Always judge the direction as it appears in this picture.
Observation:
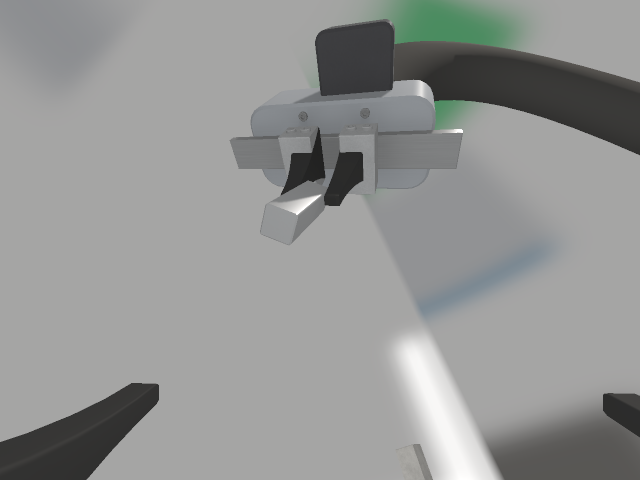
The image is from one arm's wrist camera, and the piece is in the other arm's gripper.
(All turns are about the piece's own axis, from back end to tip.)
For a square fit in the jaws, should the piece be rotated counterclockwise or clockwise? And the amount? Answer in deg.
counterclockwise, 19 degrees
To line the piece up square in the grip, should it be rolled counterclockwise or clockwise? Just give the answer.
counterclockwise
